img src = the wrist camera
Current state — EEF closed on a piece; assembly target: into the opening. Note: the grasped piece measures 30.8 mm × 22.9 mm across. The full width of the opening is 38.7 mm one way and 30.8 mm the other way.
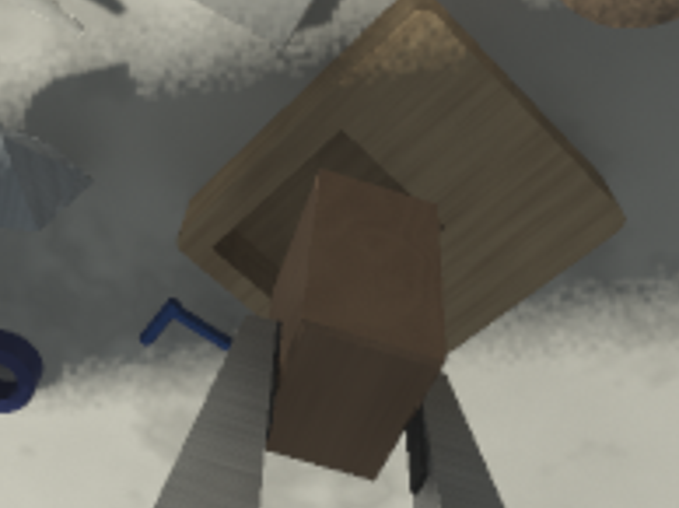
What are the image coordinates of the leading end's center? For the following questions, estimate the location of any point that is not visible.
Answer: (351, 245)
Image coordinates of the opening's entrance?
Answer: (325, 238)
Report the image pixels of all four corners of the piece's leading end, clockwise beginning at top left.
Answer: (323, 171), (430, 203), (376, 312), (279, 283)
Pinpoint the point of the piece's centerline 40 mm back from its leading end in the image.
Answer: (341, 393)
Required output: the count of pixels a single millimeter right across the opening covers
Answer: 4.8
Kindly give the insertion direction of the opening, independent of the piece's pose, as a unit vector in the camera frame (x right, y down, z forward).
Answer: [0.09, -0.51, 0.86]
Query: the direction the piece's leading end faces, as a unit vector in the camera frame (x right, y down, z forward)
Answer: [0.13, -0.62, 0.77]
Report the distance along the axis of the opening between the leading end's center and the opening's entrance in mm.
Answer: 11.8 mm
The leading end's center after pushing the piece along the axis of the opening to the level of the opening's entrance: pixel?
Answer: (351, 218)
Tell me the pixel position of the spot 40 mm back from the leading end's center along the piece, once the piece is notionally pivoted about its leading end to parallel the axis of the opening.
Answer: (353, 367)
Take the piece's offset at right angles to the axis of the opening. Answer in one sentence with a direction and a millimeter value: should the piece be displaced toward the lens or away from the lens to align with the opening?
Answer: It should be displaced 4.8 mm away from the lens.
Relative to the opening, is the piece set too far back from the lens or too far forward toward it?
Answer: Too far forward toward the lens, 4.8 mm.
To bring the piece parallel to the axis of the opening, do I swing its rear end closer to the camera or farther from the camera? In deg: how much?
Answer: closer, 8°
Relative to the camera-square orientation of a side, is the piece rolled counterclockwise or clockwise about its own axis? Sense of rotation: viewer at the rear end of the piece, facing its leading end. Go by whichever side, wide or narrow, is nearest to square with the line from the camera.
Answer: clockwise
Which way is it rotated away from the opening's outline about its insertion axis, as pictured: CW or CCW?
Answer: CCW
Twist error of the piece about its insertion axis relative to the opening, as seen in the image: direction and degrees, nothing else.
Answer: counterclockwise 27°
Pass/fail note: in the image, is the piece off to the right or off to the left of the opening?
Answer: Off to the right
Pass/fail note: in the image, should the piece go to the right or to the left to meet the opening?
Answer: To the left
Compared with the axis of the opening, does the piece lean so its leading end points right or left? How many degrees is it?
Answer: right, 3°
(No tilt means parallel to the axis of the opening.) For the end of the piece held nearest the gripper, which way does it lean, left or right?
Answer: left
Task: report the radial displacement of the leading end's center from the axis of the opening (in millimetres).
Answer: 7.1 mm
